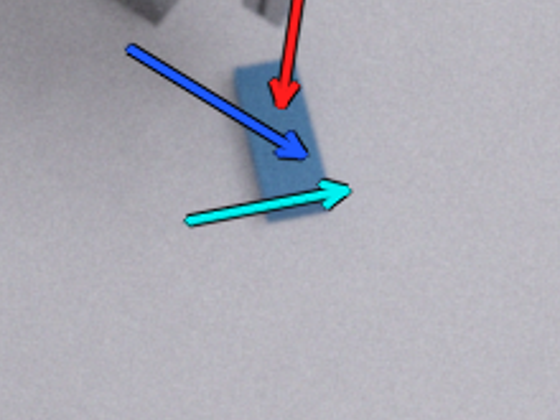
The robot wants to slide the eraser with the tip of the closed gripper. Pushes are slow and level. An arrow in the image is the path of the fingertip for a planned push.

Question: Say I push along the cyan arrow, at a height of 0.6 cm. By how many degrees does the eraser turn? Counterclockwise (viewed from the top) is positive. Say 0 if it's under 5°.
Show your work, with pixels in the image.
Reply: The push goes from [189, 220] to [344, 190].
In the image, it goes mostly right.
The center of mass is at [280, 139].
The push's line passes below the center of mass.
Pushing right, below the center of mass, turns it counterclockwise.
Answer: 51
